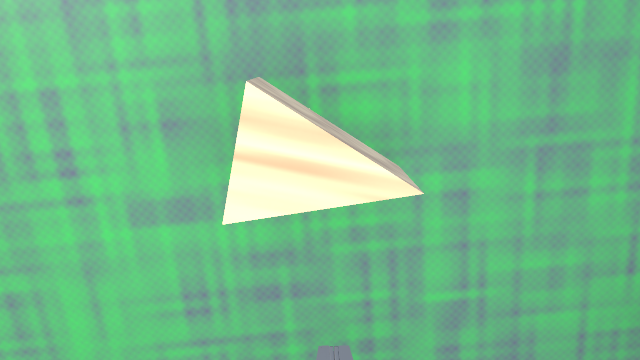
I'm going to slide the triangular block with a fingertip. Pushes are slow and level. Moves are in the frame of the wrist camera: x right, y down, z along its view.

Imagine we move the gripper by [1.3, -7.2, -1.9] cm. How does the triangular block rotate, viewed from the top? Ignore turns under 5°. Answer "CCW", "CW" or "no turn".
CCW
